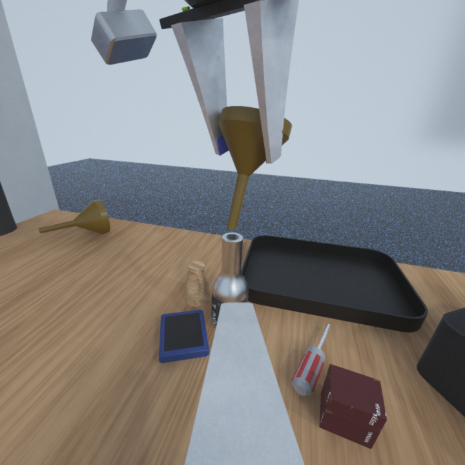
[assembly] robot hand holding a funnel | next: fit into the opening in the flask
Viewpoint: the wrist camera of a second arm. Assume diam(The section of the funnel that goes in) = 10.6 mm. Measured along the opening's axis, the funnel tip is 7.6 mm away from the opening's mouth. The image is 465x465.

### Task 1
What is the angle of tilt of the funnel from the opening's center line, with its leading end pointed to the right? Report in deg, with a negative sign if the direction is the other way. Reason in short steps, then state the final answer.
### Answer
Leading end at (231, 228)
50 mm back along its center line: (243, 173)
If it were straight, that would be at (233, 173)
The difference has a component of 10.7 px to the right
At about 1.18 px/mm, that's 10.7 / 1.18 = 9.1 mm
Its back end leans asin(9.1 / 50) = 10° that way, so its leading end points to the left
Final answer: -10

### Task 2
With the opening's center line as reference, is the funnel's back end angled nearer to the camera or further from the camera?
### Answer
Further

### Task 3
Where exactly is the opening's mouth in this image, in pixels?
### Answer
(232, 236)

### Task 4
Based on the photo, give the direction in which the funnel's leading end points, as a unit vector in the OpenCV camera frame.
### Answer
[-0.22, 0.96, 0.18]

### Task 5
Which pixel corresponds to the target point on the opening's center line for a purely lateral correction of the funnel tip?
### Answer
(232, 229)

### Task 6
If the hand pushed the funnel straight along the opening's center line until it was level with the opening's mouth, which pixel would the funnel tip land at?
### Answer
(230, 236)
